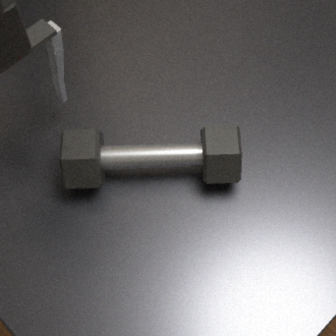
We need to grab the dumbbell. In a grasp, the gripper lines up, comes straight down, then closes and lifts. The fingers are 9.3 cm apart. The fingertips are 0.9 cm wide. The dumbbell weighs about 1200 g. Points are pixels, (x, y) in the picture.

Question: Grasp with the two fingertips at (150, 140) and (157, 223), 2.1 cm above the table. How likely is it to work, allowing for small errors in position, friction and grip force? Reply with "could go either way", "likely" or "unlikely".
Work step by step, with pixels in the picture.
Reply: Way in: clear.
The fingers overlap it by 1.9 cm from their tips.
Width at the pads: 2.3 cm
Once gripped, the pads press on it head-on.
Weight: about 1200 g
Center of mass: (152, 156), 0.1 cm horizontally from the middle of where it's gripped
The pads can hold that.
Answer: likely
